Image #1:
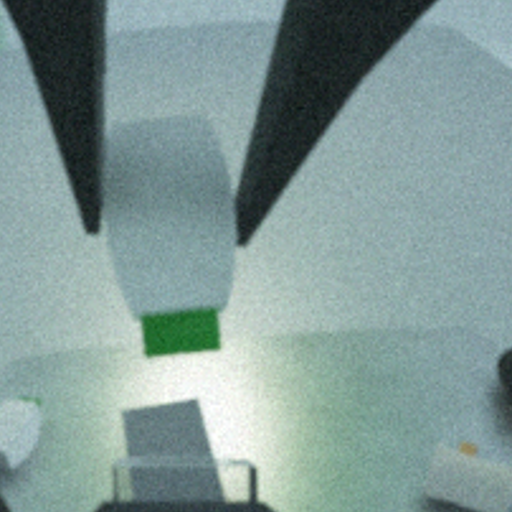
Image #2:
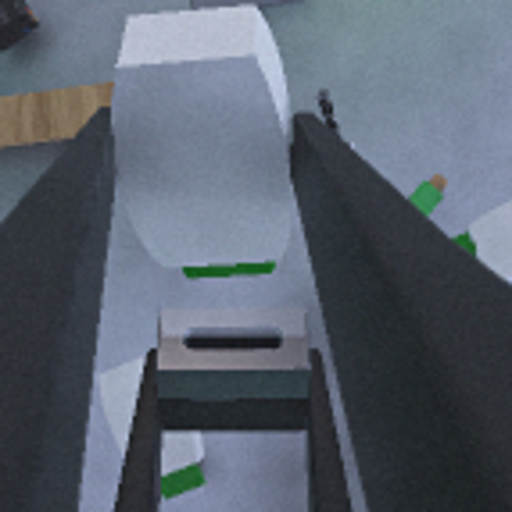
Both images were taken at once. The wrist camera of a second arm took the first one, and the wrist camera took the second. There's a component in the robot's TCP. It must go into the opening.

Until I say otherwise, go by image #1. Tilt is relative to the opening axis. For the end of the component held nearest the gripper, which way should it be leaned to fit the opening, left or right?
right
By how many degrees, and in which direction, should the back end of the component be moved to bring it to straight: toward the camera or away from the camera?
2°, toward the camera
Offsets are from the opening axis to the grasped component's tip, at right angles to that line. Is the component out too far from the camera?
No
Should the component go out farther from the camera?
Yes
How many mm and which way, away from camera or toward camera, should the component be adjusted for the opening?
2 mm away from the camera.
